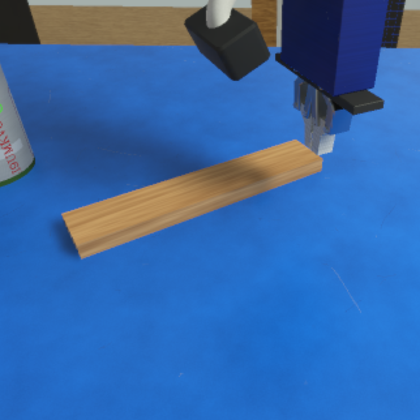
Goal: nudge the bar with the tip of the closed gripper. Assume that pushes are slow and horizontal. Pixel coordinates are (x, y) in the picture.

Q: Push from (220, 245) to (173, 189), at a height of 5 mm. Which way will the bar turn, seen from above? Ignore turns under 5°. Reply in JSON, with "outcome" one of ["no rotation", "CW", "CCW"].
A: {"outcome": "CW"}
